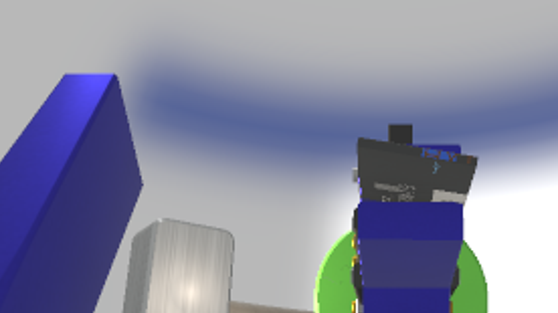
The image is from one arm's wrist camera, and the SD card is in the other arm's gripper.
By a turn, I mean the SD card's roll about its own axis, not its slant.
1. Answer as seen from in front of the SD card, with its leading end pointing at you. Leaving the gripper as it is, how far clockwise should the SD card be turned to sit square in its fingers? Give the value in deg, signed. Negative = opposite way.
-10

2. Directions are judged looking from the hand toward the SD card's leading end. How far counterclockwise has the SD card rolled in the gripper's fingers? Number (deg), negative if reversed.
10

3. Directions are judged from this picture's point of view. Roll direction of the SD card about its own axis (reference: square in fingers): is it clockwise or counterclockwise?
clockwise

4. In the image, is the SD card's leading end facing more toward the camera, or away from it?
toward

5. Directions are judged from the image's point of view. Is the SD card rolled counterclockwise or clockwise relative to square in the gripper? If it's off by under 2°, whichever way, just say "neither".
clockwise
